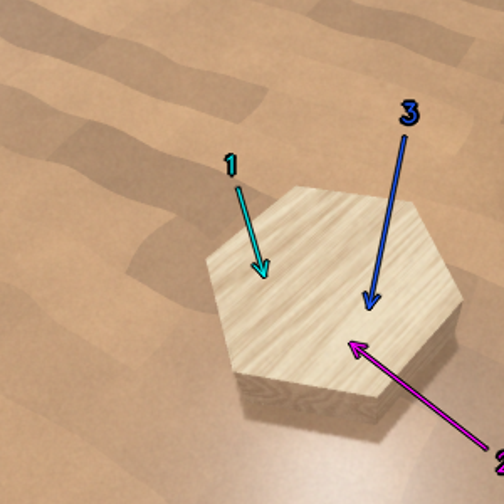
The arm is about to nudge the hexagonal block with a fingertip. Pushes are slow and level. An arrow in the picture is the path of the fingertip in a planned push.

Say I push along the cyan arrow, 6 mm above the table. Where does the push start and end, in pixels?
From [238, 188] to [264, 276]

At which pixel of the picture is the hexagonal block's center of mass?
[333, 296]

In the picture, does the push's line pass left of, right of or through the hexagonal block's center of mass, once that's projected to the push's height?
Left of it

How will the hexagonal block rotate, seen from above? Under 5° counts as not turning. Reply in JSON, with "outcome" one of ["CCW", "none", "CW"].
{"outcome": "CCW"}
